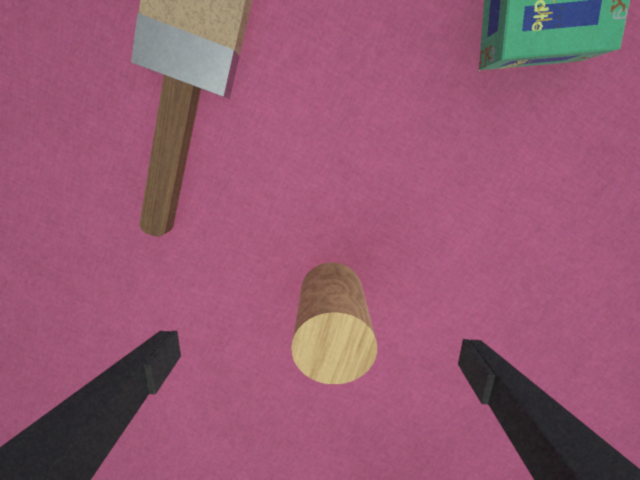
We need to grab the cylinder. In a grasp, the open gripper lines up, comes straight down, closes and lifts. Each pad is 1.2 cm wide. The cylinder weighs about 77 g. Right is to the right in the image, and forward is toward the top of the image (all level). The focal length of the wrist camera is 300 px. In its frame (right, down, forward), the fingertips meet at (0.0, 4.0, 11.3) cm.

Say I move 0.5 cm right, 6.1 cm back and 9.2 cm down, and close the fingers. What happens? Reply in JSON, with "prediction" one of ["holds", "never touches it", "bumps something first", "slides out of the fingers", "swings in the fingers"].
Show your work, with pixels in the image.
Open fingertips: (256, 333) and (400, 337)
Their height above the table: 2.5 cm
Way in: clear.
The fingers overlap it by 4.6 cm from their tips.
They meet a corner or a slope.
That's too steep for friction to hold.
Answer: {"prediction": "slides out of the fingers"}

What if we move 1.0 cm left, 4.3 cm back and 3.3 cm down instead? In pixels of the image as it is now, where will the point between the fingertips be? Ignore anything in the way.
(301, 376)

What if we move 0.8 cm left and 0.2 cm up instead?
(297, 351)
